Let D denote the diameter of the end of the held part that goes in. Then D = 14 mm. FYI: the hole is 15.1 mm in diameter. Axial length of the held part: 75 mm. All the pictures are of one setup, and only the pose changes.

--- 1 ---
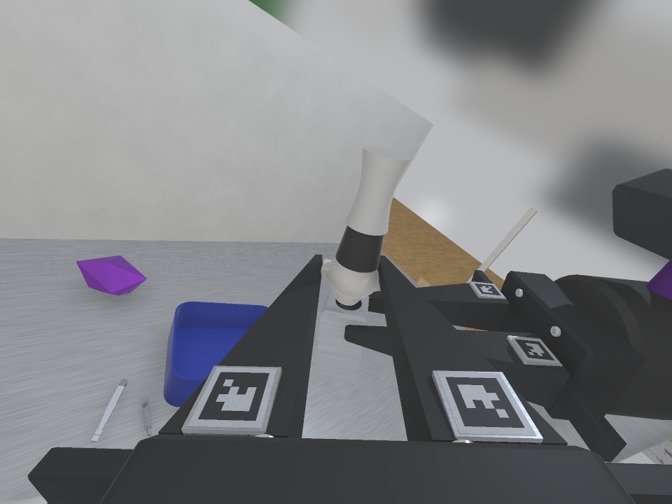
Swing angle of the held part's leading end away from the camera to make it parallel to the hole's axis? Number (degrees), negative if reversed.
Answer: -3.2

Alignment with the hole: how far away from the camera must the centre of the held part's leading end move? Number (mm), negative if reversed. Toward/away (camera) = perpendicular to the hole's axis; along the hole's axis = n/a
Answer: 8

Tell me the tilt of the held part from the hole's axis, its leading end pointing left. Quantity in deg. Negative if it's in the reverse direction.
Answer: 6.1
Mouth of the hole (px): x=348, y=302

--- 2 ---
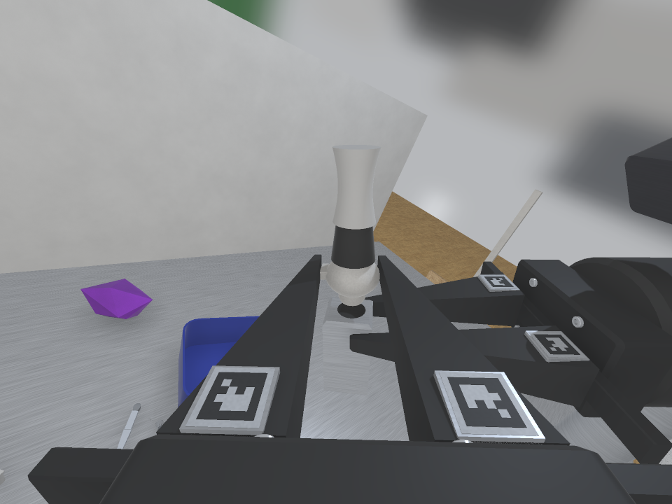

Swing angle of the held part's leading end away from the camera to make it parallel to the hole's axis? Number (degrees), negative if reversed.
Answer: 0.0

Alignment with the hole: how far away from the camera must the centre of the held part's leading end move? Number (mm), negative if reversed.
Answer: 0

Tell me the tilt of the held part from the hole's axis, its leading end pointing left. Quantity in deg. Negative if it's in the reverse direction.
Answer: 0.0
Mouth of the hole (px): x=351, y=309

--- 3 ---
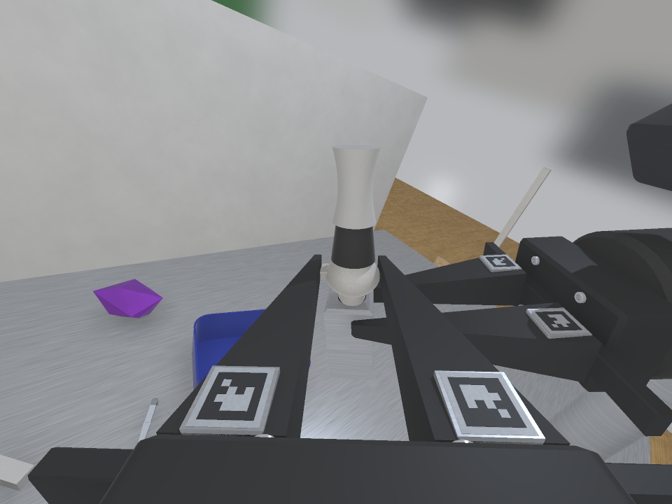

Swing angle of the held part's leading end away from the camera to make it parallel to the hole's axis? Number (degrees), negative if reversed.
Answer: 1.9

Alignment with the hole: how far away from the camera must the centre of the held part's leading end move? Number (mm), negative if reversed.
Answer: 4

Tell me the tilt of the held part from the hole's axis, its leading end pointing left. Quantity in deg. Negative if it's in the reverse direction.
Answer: 3.3
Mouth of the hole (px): x=351, y=296

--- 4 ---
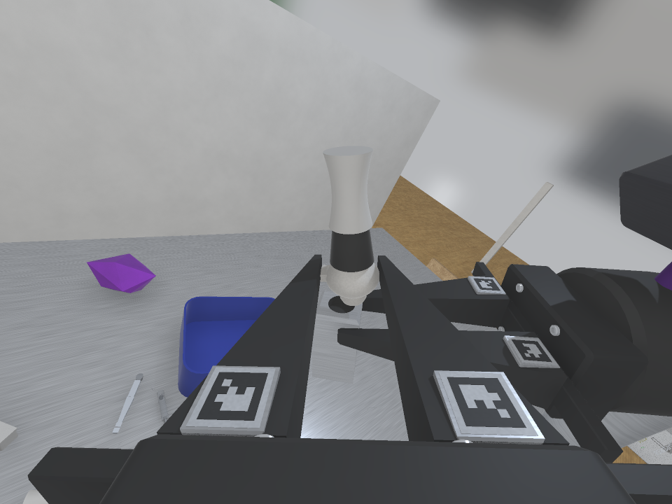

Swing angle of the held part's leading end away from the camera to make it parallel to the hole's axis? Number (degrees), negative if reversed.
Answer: -1.2

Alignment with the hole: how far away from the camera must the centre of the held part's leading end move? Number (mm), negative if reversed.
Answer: 5

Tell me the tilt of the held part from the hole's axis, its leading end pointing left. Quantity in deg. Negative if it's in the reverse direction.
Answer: -5.9
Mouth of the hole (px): x=341, y=304

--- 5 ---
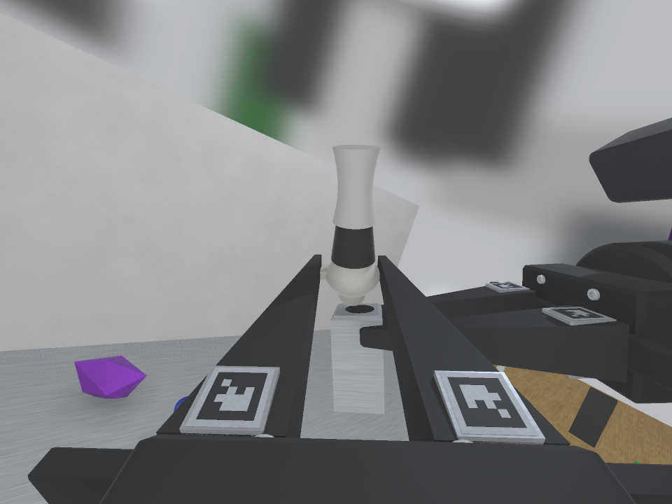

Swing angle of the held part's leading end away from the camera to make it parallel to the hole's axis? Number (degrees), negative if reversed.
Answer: -19.7

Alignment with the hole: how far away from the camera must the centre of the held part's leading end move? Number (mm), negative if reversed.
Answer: -1

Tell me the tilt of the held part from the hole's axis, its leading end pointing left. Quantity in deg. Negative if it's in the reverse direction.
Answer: 3.4
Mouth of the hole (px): x=359, y=308

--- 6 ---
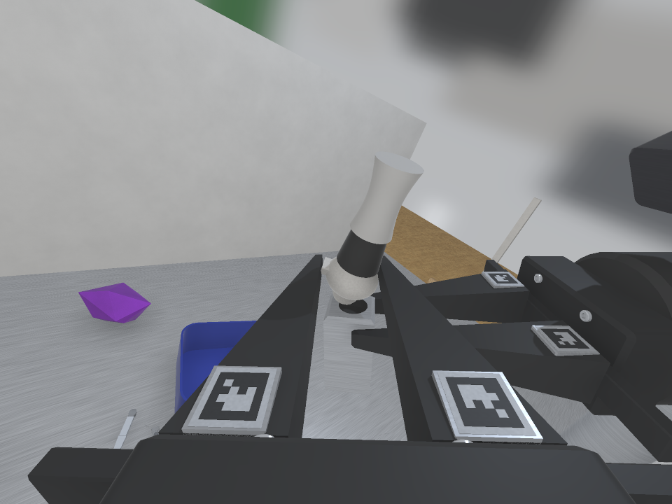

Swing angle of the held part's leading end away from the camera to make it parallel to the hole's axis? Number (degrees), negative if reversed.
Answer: -11.7

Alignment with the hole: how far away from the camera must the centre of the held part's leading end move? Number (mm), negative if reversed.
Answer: -5

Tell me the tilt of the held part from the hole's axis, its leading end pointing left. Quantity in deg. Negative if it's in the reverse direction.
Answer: 16.1
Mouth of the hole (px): x=353, y=305

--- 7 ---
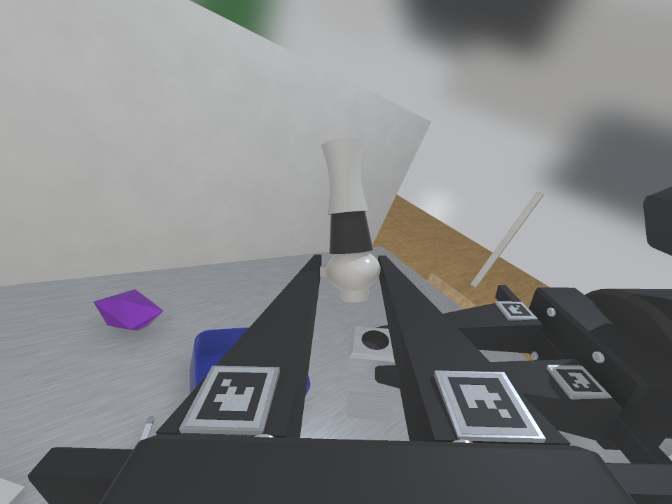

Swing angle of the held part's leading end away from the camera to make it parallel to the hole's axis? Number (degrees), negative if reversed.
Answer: 19.5

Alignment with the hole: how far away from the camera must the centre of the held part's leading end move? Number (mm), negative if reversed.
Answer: 4

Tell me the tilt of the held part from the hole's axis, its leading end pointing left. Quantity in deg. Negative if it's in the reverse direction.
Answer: -7.8
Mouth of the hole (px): x=375, y=339
